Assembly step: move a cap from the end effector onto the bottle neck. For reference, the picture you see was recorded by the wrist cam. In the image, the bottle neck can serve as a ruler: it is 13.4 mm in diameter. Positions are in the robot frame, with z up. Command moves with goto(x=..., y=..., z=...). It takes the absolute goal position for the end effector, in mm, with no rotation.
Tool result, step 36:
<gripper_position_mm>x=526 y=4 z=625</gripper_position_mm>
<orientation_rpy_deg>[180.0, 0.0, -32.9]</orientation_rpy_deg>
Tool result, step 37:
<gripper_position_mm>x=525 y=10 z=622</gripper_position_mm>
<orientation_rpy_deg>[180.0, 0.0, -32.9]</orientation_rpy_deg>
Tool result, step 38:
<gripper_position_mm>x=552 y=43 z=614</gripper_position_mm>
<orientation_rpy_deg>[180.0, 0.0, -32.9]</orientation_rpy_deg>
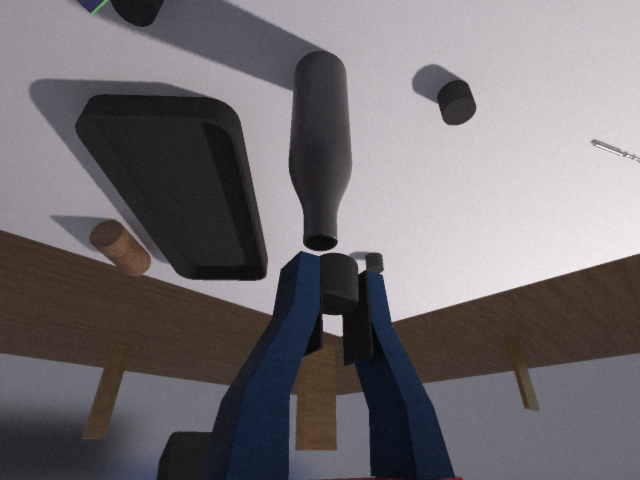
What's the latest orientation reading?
[180.0, 0.0, -32.9]
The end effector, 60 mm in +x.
goto(x=612, y=43, z=614)
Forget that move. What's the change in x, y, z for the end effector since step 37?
x=27 y=33 z=-8
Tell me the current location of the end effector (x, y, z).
x=552 y=43 z=614
